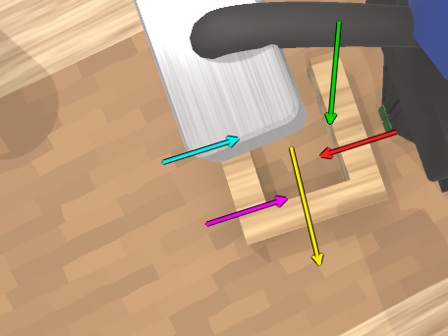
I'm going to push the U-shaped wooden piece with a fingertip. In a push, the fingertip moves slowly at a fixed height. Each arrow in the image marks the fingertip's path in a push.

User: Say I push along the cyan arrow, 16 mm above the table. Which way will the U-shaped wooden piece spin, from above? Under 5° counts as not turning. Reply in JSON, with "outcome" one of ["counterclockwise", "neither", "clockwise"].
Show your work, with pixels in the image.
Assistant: The push goes from (163, 162) to (236, 139).
In the image, it goes mostly right.
The center of mass is at (296, 161).
The push's line passes above the center of mass.
Pushing right, above the center of mass, turns it clockwise.
Answer: {"outcome": "clockwise"}
